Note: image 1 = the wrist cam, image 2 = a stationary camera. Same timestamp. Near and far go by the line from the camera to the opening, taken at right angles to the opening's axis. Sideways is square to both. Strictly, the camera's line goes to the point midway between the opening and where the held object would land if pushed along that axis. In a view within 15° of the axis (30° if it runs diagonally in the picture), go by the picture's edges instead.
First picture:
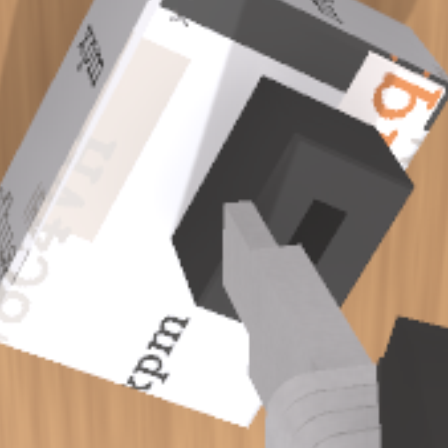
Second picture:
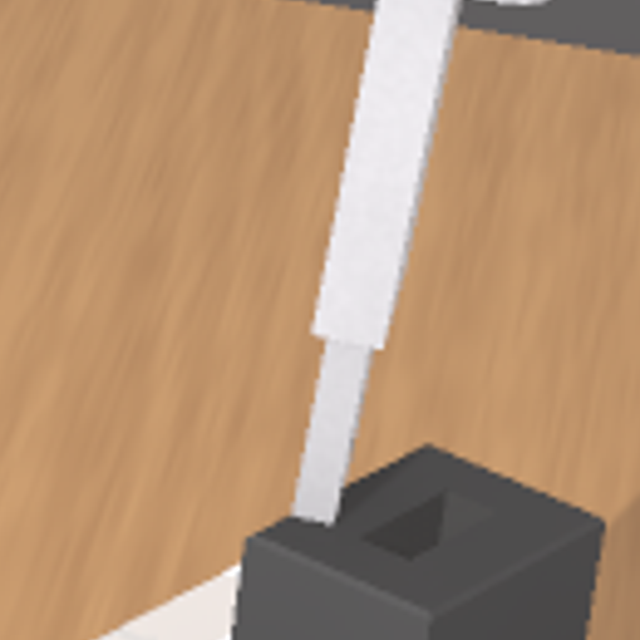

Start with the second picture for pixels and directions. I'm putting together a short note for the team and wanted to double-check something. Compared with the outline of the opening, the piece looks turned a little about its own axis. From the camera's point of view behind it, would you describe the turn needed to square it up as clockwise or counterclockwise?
Clockwise
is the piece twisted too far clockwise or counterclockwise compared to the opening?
counterclockwise
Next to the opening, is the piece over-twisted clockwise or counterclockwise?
counterclockwise
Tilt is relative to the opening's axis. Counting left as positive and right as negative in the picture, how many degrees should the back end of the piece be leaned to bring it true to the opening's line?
3°
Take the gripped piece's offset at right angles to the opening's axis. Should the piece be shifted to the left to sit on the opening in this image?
No
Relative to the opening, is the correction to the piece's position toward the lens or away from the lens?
Toward the lens
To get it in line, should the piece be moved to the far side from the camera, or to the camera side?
To the camera side, 1.9 mm.
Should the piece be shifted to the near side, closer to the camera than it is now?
Yes
